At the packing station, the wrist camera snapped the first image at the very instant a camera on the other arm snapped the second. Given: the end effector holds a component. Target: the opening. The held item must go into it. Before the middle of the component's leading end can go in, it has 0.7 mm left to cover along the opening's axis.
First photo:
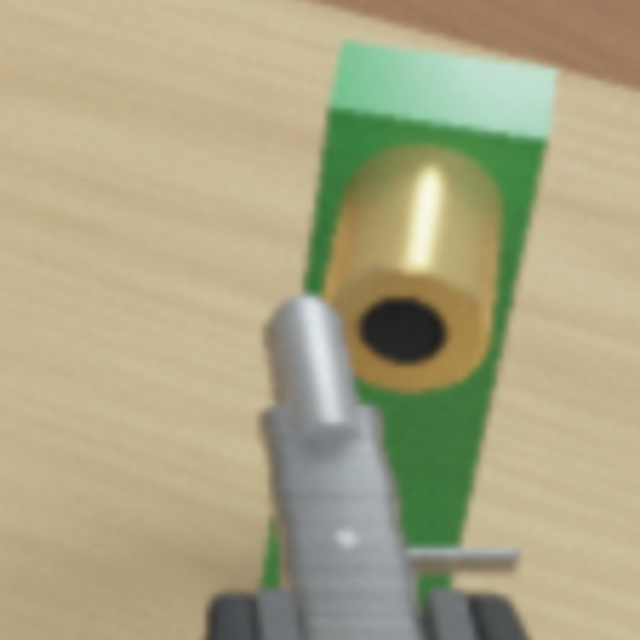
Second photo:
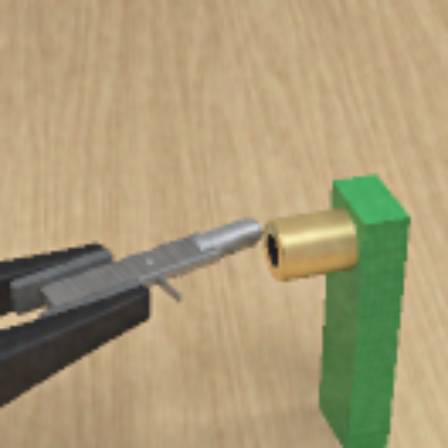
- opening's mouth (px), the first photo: (402, 331)
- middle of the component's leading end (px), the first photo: (299, 316)
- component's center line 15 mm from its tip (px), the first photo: (325, 460)
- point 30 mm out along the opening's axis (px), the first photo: (356, 627)
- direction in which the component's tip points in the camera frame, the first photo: [0.00, -0.65, 0.76]
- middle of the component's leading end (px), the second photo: (256, 229)
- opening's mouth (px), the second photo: (272, 251)
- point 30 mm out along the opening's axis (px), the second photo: (119, 278)
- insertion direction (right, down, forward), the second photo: [0.92, -0.16, 0.35]
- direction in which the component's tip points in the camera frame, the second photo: [0.80, -0.30, 0.53]
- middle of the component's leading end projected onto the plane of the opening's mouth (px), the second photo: (259, 229)
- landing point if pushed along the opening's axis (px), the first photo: (300, 310)

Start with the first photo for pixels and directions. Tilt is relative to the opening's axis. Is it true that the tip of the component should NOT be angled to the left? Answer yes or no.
yes

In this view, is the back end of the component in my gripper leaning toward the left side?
No

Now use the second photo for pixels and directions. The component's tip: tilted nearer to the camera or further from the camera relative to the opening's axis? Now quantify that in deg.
12° further

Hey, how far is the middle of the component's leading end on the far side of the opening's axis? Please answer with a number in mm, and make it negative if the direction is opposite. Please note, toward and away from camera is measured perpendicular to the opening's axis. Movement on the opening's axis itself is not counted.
6
